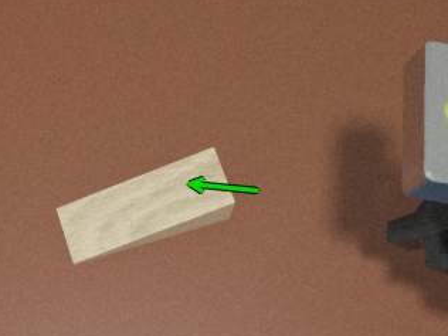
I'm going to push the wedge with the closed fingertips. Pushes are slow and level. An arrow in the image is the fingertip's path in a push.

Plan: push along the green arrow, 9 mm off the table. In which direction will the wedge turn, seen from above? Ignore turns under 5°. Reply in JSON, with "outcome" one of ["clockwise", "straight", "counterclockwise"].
{"outcome": "counterclockwise"}
